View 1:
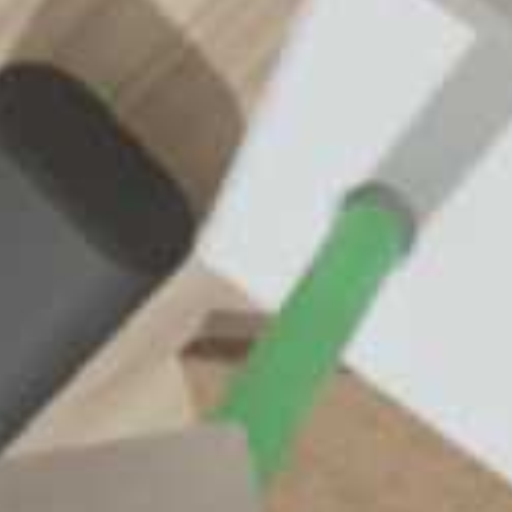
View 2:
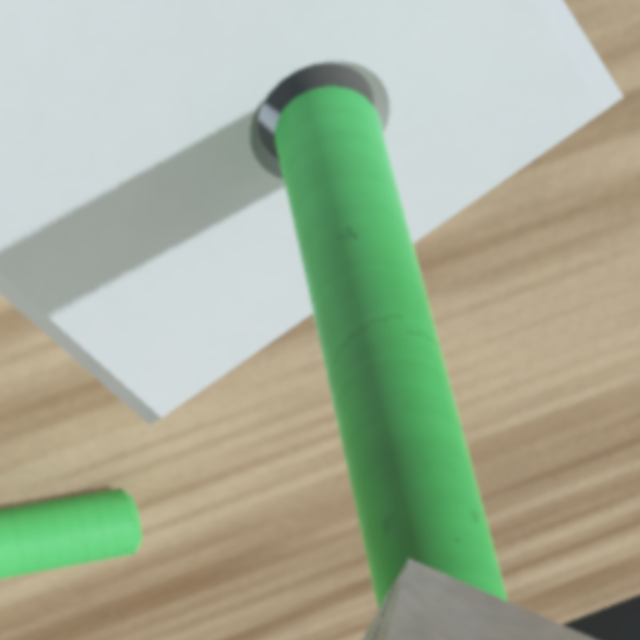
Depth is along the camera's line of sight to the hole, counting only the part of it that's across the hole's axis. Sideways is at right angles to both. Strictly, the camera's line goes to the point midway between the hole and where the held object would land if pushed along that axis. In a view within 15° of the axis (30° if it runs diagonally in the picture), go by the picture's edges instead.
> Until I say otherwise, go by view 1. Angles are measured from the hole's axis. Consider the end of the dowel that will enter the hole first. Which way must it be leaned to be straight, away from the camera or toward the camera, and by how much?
Toward the camera, 9°
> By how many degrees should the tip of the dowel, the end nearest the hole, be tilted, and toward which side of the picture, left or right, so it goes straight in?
7° to the right
